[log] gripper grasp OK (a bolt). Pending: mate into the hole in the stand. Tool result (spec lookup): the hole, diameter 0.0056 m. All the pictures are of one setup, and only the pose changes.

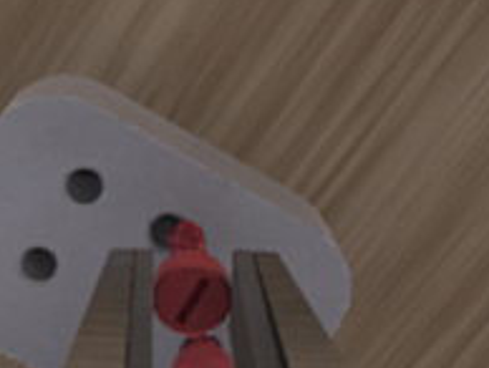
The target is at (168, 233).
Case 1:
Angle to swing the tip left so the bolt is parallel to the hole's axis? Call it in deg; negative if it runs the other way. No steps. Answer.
0
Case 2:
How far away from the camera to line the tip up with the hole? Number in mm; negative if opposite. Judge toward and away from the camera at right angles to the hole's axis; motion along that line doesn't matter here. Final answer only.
-0.4

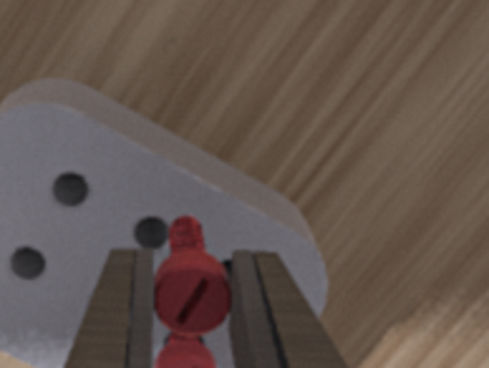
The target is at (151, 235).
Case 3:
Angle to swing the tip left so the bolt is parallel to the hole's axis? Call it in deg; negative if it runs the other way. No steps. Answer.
0
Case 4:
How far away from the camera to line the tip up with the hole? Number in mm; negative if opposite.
2.5

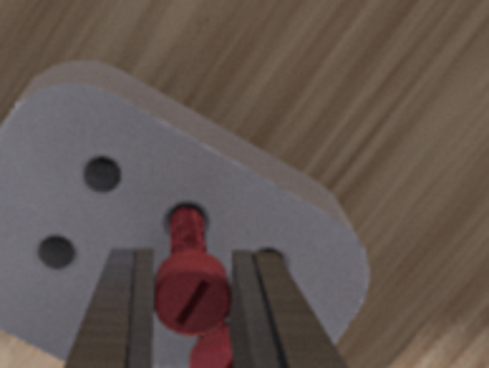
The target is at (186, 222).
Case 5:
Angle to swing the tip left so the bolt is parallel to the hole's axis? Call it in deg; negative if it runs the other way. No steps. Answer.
0
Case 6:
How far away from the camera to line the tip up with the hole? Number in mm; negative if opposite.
0.0

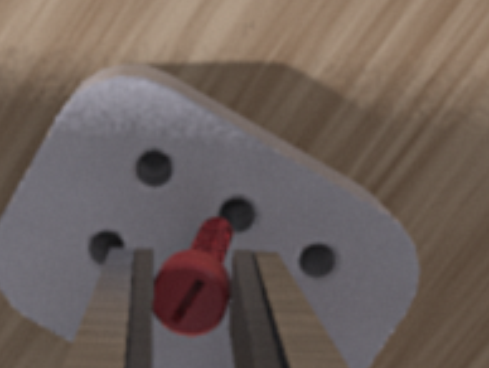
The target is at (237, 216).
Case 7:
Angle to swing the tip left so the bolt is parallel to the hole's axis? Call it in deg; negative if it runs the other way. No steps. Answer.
12
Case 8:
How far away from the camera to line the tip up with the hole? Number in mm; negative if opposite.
-1.0

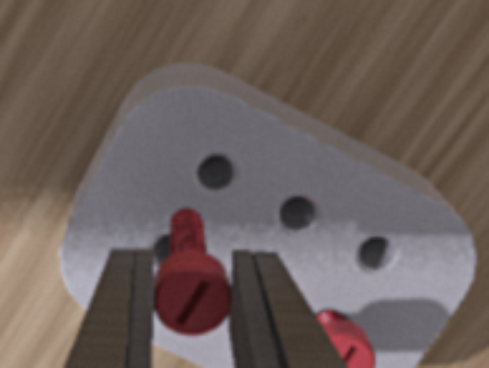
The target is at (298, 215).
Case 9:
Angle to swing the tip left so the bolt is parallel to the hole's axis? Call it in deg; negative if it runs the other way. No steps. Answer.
0
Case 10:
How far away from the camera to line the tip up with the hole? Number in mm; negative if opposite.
4.7
